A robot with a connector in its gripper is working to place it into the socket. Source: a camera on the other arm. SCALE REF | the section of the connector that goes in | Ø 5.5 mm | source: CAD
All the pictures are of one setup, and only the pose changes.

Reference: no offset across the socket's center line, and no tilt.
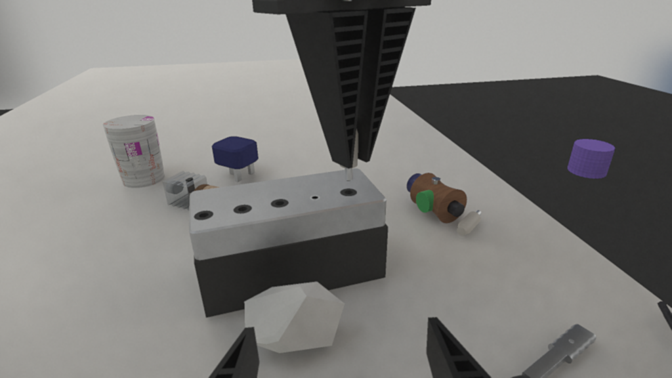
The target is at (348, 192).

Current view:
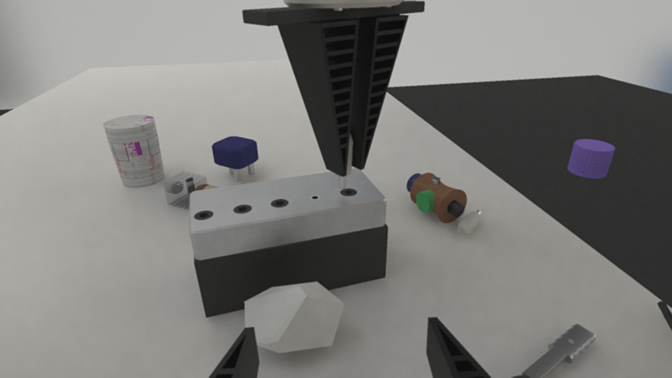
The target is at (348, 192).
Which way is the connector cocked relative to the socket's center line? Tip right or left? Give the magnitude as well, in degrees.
2° left
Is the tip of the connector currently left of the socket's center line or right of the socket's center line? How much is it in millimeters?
4.5 mm left
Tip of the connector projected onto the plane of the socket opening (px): (341, 195)
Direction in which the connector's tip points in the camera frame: [-0.03, 0.90, 0.43]

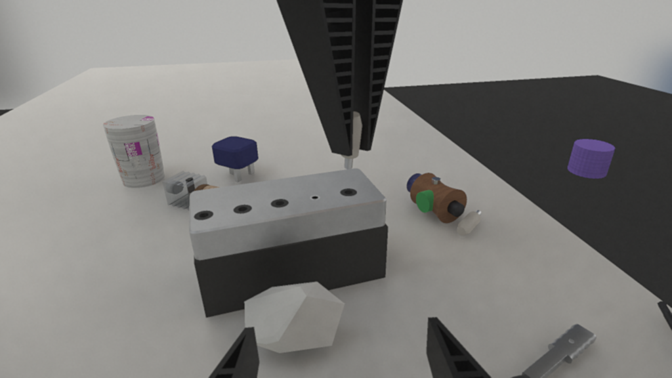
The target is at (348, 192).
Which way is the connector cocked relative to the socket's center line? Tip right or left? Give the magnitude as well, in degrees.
5° left
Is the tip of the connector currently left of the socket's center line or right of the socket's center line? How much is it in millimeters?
0.3 mm left
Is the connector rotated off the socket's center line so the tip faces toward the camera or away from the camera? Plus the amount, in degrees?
11° away
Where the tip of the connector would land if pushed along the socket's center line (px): (348, 191)
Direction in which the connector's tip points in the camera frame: [-0.07, 0.78, 0.62]

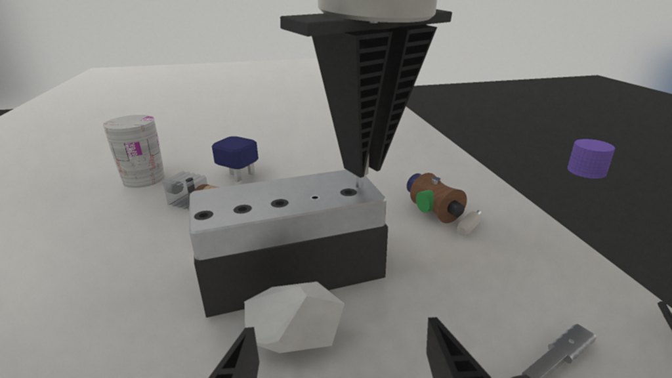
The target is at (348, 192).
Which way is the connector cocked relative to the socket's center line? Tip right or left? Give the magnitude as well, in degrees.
0°
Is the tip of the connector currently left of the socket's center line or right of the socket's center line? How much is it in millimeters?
7.3 mm right
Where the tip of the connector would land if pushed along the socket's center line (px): (359, 188)
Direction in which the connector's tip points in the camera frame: [0.00, 0.89, 0.46]

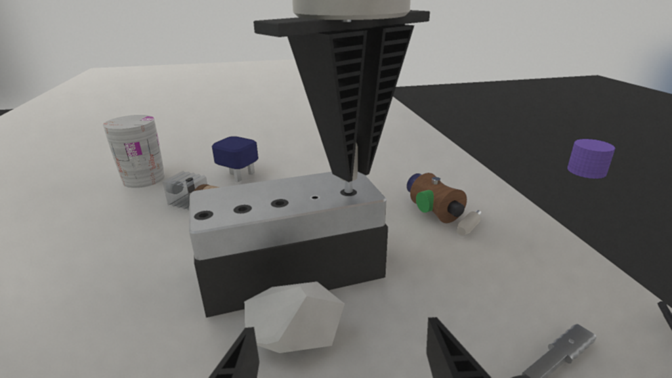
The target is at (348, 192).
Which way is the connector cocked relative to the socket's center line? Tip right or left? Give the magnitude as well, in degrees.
0°
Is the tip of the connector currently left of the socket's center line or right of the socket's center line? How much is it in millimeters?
0.0 mm
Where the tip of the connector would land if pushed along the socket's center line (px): (348, 192)
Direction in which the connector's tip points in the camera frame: [0.01, 0.89, 0.47]

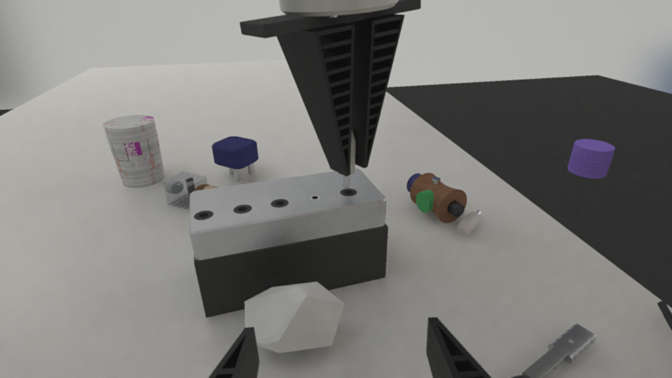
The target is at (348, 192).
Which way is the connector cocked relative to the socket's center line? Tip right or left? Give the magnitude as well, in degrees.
0°
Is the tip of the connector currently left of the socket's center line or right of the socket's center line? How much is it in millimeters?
1.6 mm left
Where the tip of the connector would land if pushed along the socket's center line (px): (346, 191)
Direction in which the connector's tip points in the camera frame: [0.01, 0.89, 0.46]

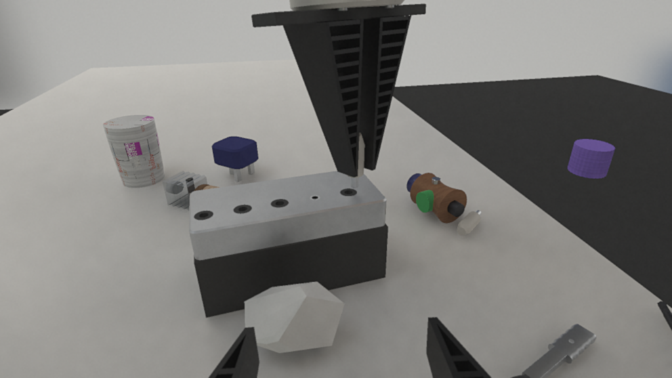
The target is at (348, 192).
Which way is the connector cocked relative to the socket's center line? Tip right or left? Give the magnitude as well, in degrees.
0°
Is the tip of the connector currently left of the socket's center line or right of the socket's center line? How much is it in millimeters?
4.0 mm right
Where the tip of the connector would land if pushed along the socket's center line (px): (354, 192)
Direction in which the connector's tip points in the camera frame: [0.01, 0.82, 0.57]

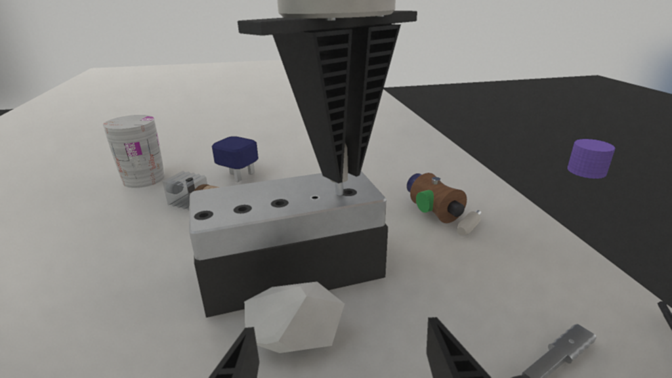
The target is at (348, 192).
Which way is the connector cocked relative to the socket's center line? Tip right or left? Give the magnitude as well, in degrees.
2° right
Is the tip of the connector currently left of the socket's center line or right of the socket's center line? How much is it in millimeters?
6.0 mm left
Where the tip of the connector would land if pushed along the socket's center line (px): (339, 194)
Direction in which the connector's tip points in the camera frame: [0.04, 0.91, 0.42]
